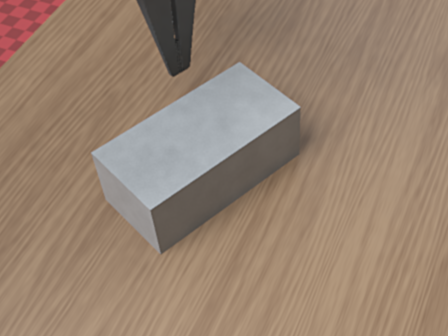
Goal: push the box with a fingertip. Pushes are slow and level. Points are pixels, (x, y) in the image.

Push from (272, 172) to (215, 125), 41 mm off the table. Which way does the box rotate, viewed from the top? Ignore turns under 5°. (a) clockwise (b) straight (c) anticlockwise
c
